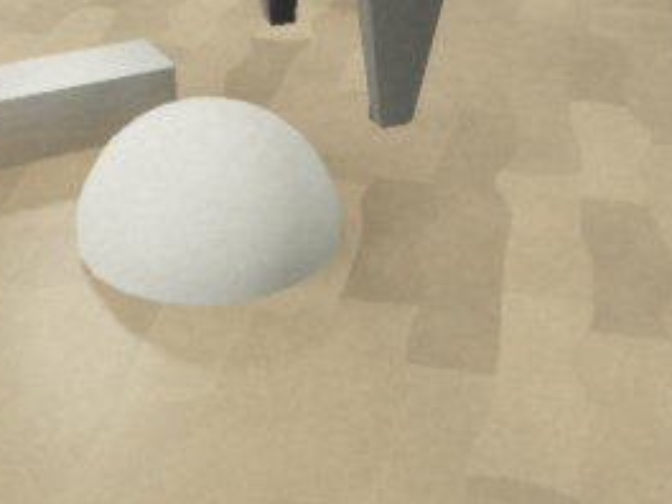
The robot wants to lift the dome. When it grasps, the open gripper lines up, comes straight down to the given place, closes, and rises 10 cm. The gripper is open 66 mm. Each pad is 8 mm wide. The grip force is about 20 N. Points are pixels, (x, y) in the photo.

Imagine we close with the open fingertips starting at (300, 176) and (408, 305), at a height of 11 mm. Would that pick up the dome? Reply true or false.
false
